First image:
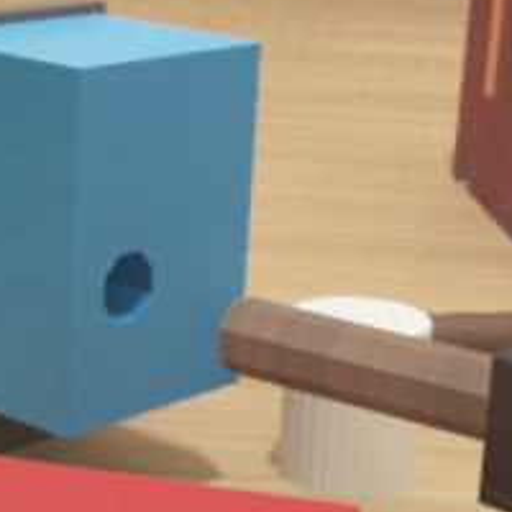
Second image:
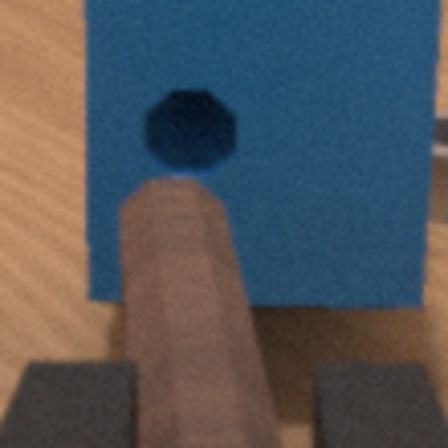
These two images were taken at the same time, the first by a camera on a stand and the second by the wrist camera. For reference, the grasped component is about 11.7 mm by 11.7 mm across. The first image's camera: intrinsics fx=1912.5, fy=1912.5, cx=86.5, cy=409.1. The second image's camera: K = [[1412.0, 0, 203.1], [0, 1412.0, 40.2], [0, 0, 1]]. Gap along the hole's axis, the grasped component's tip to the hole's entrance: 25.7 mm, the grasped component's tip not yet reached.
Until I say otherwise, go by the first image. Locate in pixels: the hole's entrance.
(128, 287)

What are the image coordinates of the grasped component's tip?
(239, 334)

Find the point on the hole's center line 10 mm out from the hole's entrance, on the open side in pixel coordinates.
(172, 300)

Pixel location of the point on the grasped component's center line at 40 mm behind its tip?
(463, 392)

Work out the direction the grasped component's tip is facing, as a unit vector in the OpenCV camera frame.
[-0.78, -0.24, 0.58]

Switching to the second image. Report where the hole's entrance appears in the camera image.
(190, 134)

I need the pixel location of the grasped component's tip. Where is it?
(171, 226)

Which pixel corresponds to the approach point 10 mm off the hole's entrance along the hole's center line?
(188, 162)

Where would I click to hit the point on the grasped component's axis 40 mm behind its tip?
(200, 416)

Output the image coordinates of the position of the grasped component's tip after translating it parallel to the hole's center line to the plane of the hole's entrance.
(179, 146)

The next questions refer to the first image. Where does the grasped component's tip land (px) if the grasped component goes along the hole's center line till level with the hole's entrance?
(122, 298)

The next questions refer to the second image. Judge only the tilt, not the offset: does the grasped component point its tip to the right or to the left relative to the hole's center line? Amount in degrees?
Left, 5.6°

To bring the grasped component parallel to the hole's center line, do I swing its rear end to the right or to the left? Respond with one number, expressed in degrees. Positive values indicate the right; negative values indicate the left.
-5.6

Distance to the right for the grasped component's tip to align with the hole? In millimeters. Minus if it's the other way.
1.3

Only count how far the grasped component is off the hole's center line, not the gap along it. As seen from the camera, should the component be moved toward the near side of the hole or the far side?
near

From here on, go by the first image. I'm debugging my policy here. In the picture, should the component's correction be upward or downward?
Upward
